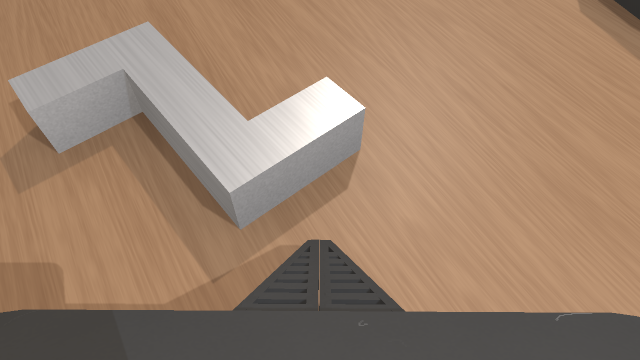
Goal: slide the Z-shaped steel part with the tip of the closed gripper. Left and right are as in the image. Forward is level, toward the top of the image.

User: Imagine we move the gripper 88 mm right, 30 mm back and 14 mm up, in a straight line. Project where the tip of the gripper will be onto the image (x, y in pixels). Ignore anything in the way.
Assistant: [605, 319]

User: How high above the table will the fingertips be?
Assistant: 30 mm

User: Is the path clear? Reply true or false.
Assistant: true

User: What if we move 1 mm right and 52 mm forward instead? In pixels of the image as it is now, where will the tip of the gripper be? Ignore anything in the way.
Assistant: [321, 143]
